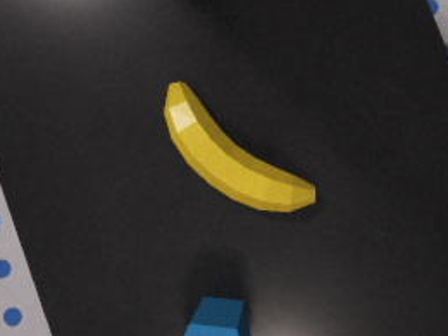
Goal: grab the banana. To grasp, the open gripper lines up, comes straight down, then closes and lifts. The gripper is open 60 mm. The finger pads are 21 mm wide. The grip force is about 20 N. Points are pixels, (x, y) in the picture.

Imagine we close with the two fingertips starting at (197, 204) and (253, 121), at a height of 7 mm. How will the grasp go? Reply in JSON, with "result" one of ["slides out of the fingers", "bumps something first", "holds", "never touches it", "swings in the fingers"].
{"result": "holds"}
